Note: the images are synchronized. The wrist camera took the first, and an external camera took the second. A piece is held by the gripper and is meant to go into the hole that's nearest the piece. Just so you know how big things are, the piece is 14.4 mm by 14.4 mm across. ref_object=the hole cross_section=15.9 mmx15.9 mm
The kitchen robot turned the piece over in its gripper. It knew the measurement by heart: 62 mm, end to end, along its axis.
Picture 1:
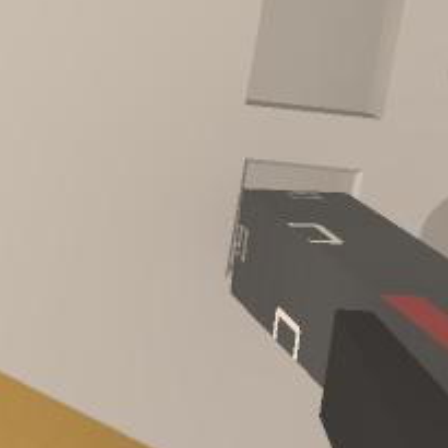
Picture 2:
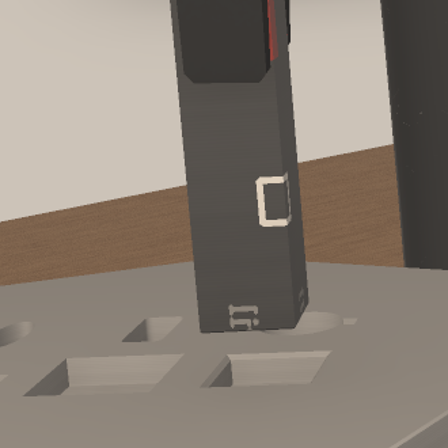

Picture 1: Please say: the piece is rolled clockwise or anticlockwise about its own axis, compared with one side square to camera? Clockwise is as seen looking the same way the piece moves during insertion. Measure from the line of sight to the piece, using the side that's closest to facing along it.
anticlockwise

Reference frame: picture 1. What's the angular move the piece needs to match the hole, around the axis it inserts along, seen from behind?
3 degrees clockwise

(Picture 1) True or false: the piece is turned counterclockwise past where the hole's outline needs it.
True

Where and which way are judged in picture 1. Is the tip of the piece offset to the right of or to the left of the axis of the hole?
left

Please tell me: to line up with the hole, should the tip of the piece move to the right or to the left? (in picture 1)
right

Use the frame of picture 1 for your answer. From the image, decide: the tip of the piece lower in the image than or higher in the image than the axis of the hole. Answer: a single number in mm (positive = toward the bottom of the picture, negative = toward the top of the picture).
-0.5
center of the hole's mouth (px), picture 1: [294, 224]
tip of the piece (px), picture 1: [287, 242]
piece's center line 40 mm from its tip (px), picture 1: [433, 361]
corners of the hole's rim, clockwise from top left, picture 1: [249, 164], [357, 174], [337, 282], [230, 273]
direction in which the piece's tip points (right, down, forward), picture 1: [-0.11, -0.18, 0.98]
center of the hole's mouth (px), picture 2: [267, 368]
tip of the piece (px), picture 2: [256, 318]
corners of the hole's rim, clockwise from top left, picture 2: [230, 355], [326, 352], [307, 382], [205, 385]
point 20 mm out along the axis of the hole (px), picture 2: [256, 244]
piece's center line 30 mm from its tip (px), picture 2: [239, 126]
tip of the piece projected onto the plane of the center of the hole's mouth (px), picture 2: [261, 377]
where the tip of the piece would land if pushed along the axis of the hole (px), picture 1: [261, 221]
